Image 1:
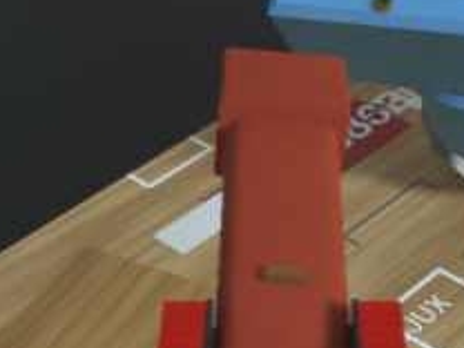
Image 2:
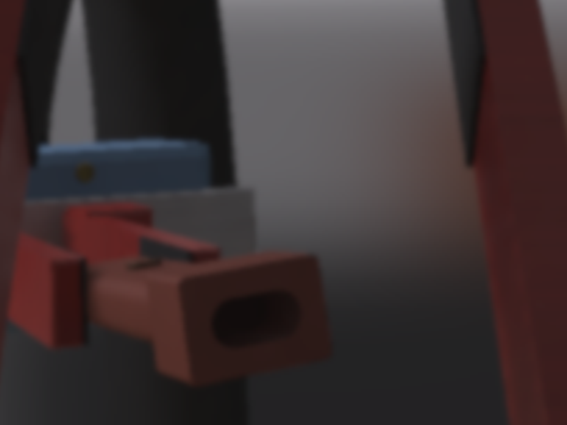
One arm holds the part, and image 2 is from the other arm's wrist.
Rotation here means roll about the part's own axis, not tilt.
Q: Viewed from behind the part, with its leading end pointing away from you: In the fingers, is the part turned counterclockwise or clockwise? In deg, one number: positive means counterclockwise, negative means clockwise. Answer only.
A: -5
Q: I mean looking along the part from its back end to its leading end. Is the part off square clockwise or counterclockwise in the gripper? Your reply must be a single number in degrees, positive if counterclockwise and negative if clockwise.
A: -5
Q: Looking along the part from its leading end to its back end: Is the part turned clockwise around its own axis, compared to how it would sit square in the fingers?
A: no
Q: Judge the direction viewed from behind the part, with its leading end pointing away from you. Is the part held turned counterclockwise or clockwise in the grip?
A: clockwise
